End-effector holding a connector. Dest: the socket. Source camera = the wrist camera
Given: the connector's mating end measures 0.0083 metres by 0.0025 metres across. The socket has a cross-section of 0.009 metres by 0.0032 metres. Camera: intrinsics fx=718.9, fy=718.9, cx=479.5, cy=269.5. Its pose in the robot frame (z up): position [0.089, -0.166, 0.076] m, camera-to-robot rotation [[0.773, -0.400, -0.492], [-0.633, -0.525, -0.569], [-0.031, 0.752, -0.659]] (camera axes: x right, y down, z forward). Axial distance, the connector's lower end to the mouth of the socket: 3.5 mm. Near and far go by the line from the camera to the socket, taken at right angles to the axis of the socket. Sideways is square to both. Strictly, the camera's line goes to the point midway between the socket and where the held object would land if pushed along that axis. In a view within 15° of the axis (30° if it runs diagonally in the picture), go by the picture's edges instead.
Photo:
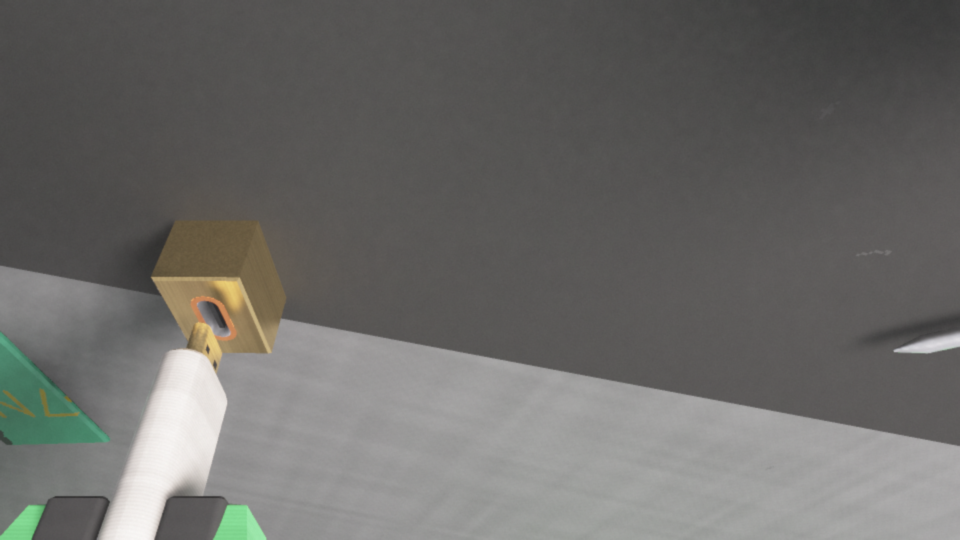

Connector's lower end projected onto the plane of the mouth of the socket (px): (214, 320)

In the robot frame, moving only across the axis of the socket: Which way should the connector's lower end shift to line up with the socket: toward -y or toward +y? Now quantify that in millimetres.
+y, 0.2 mm

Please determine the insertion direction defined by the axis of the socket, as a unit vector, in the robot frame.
[0.00, 0.00, -1.00]
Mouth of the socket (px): (214, 319)

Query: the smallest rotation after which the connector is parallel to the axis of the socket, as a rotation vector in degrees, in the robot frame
[0, -4, 0]

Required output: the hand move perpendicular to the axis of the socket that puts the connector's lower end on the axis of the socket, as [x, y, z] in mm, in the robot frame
[0.1, 0.2, 0.0]
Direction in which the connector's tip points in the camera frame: [-0.02, -0.72, 0.69]
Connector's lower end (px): (208, 339)

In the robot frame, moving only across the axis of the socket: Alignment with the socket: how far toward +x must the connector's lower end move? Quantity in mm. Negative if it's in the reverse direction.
0.1

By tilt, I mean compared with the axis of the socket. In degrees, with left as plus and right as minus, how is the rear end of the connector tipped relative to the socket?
-2°

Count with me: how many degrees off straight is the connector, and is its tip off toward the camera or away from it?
4 degrees, away from the camera.

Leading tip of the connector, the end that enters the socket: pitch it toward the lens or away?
Toward the lens

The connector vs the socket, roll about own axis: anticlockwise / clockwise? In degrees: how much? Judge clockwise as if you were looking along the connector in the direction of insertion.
Clockwise, 1 deg

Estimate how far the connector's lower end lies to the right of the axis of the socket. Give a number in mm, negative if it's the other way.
0.1
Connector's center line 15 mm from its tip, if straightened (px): (176, 430)
